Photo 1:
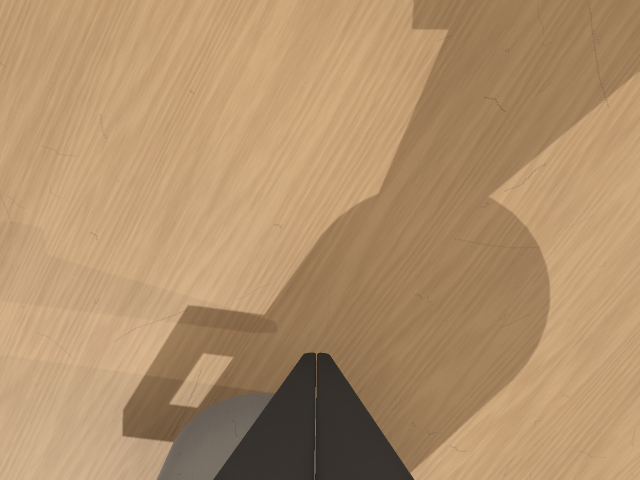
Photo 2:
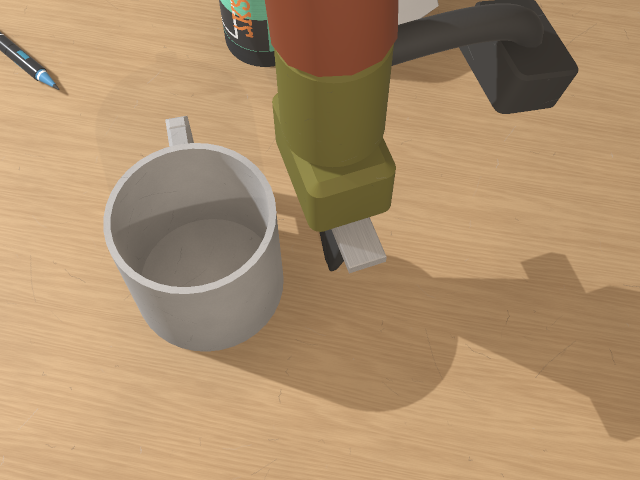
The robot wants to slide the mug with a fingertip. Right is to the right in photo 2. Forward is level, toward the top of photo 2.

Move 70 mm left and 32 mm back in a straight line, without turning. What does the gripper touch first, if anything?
The mug
